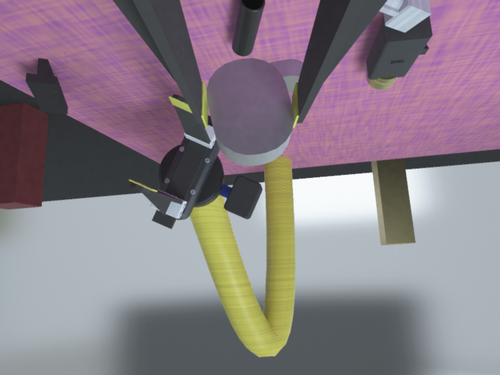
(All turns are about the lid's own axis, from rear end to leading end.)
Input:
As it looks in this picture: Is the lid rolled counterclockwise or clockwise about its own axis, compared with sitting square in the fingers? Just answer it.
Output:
counterclockwise
